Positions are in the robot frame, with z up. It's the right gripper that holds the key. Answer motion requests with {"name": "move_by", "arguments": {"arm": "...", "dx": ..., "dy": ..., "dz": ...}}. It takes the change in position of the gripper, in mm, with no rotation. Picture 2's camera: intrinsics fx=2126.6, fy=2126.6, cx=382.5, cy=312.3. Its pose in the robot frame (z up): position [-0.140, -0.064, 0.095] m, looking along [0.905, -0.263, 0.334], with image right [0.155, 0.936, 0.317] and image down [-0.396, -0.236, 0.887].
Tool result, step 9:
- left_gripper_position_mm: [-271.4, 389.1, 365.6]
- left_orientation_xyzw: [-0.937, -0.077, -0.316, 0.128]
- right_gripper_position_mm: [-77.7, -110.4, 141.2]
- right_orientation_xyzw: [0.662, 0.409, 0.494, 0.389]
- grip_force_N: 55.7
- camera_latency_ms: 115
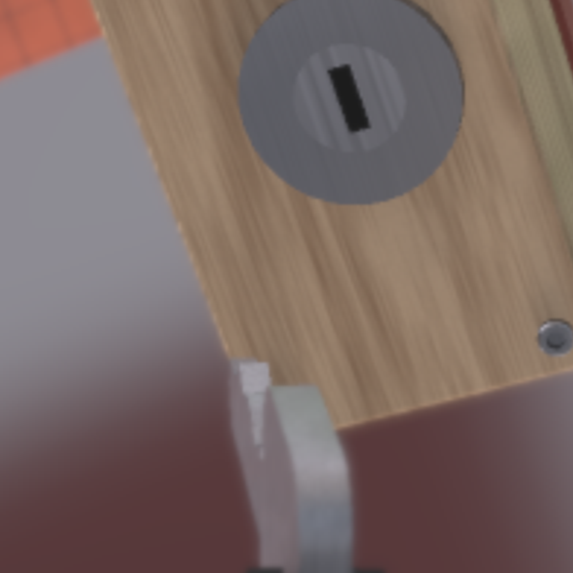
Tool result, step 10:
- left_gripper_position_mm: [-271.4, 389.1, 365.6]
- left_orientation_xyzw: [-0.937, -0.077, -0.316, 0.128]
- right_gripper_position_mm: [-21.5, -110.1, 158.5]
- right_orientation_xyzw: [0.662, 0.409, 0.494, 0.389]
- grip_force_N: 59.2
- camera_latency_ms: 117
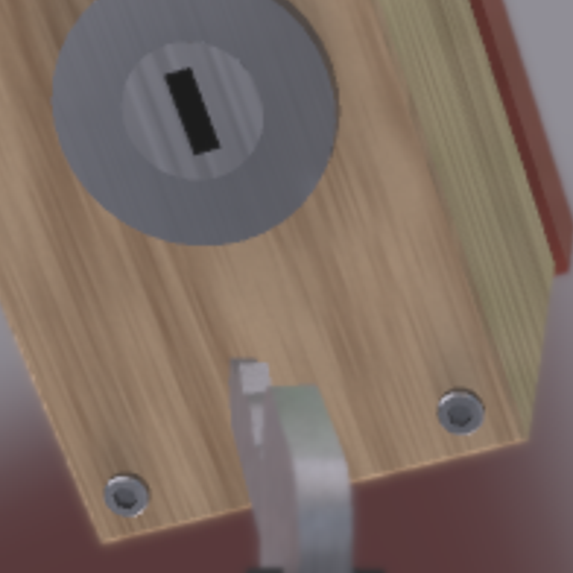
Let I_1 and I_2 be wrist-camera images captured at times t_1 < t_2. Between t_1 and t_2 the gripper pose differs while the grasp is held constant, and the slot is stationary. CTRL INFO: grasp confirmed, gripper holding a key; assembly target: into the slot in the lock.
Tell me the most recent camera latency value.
117 ms
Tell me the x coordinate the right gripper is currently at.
-21.5 mm
